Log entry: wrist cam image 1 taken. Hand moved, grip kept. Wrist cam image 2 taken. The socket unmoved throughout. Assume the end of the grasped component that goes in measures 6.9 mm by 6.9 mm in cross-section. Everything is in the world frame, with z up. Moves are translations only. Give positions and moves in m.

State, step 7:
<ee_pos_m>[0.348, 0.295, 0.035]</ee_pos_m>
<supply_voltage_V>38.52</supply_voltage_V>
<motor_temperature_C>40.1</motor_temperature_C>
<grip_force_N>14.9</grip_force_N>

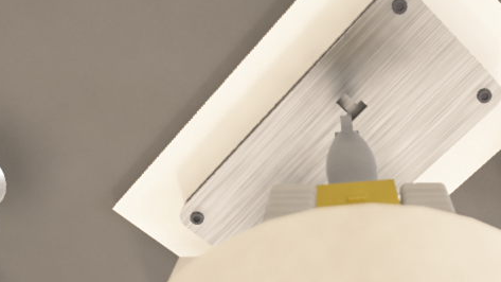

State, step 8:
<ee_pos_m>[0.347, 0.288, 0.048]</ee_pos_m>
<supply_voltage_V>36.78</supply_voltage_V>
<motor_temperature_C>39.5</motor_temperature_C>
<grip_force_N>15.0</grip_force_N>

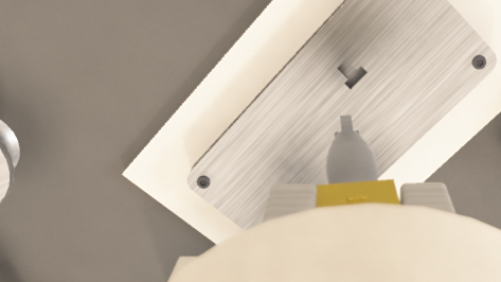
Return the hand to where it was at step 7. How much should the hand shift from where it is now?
[0.001, 0.007, -0.013]
